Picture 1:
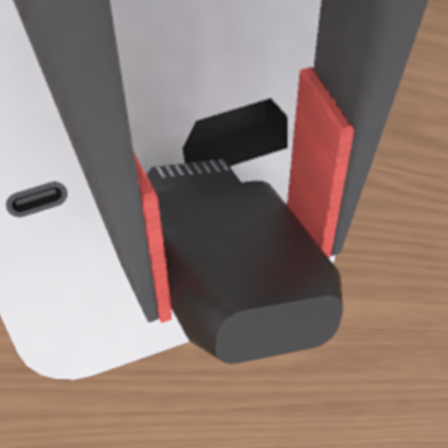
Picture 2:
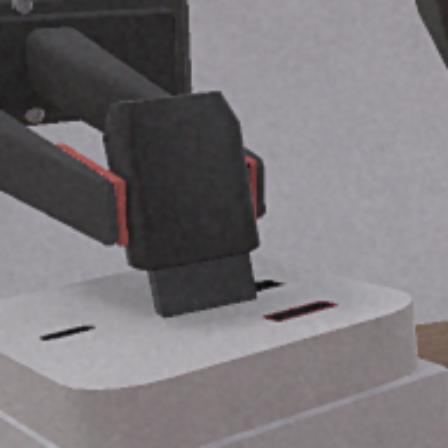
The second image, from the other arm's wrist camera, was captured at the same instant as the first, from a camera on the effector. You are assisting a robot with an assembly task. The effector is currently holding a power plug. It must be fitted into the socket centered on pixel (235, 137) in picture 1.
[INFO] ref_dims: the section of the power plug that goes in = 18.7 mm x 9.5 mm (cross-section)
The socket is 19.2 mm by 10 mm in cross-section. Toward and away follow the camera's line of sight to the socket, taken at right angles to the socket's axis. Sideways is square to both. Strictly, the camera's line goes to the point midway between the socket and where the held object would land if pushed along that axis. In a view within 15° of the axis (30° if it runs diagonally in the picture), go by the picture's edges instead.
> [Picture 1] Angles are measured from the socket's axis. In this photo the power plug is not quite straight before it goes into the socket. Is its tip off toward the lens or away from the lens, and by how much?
Away from the lens, 2°
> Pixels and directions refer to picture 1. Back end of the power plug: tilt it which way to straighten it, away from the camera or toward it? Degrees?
Away from the camera, 2°
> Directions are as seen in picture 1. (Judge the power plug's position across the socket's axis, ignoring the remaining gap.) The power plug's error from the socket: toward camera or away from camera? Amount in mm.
Away from camera, 2 mm.
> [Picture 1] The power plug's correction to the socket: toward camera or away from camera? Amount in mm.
Toward camera, 2 mm.
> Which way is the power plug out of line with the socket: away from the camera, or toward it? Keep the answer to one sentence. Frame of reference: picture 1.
It is out of line away from the camera.
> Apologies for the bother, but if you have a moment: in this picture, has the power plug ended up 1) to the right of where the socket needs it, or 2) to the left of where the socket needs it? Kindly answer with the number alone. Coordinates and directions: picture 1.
2
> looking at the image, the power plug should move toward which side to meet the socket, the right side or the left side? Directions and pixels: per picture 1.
the right side
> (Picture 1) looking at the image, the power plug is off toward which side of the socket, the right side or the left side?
the left side
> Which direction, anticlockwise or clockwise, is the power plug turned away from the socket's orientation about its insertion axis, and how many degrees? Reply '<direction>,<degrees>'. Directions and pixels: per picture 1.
clockwise,11
